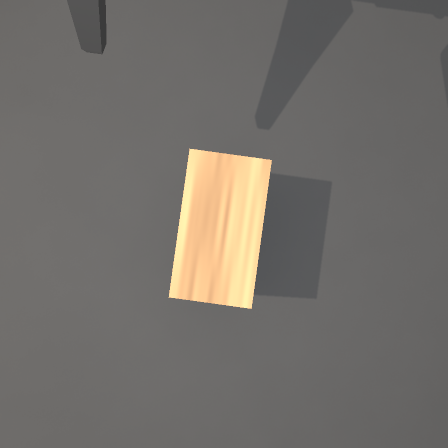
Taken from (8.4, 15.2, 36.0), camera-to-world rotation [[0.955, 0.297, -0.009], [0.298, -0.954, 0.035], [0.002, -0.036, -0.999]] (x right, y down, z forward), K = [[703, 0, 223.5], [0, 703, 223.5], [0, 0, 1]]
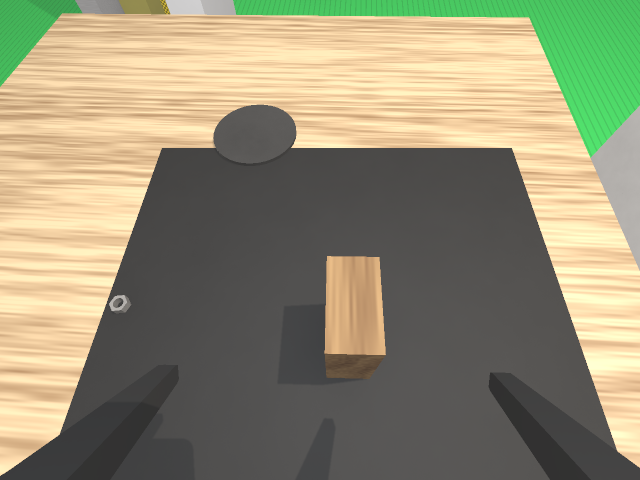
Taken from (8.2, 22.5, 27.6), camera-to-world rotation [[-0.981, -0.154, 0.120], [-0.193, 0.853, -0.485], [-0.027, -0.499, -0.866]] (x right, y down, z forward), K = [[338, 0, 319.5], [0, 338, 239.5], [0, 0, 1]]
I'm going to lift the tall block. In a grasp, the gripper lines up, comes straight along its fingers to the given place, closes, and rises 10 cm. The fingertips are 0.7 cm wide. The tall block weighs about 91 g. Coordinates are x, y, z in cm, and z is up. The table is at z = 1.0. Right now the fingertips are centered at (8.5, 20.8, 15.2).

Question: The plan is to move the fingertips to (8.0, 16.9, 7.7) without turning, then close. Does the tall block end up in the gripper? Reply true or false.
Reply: true

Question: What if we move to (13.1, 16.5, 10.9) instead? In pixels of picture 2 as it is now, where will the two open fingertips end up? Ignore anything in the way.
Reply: (161, 284) and (360, 287)

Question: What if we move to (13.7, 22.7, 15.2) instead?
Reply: (14, 398) and (327, 407)

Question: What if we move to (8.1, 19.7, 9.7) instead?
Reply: (235, 369) and (450, 374)

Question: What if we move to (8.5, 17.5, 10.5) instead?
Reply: (238, 320) and (448, 324)

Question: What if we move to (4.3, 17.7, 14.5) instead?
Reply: (313, 316) and (591, 321)

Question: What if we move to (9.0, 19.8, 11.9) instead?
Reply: (205, 359) and (446, 365)

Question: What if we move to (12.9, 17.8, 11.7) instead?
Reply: (147, 301) and (363, 305)
